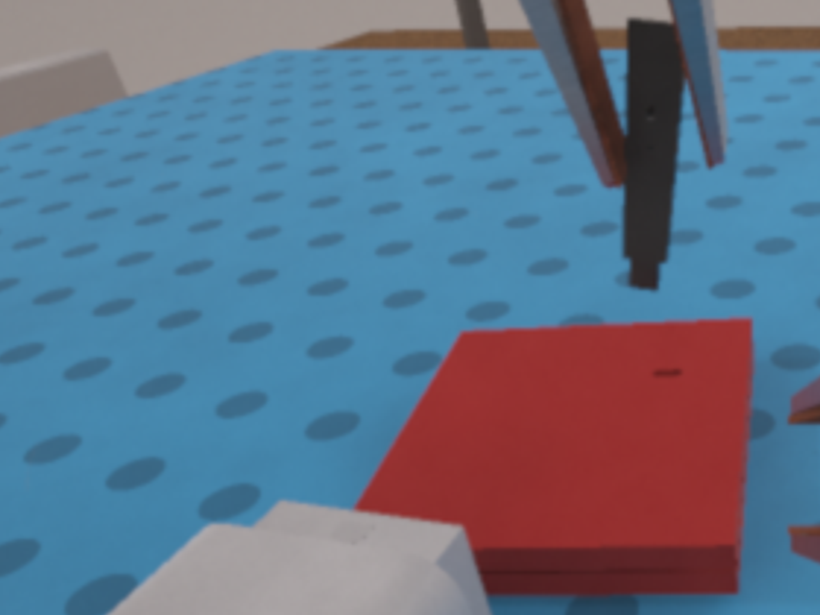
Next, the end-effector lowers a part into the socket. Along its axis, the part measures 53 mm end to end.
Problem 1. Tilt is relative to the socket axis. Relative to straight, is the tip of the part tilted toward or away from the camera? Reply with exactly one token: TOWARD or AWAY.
TOWARD

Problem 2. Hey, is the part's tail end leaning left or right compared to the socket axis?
right

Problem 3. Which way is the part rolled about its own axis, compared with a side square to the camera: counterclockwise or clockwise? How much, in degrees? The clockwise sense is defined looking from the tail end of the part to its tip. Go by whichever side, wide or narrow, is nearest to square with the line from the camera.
Unclear from this view: somewhere between 39° clockwise and 5° counterclockwise. I'd look again from closer, or from another side.

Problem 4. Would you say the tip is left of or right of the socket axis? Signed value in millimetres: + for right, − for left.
-2.9

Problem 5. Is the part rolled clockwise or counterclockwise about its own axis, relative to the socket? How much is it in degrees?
Unclear from this view: somewhere between 22° clockwise and 22° counterclockwise. I'd look again from closer, or from another side.

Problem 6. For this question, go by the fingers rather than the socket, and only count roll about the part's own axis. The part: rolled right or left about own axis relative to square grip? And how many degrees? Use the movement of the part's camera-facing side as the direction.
Unclear from this view: probably between 28° left and 16° right. I'd look again from closer, or from another side.
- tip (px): [643, 287]
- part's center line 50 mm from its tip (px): [658, 39]
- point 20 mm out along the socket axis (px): [657, 296]
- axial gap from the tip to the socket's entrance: 23.4 mm
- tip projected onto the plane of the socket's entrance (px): [655, 378]
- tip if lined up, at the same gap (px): [656, 282]
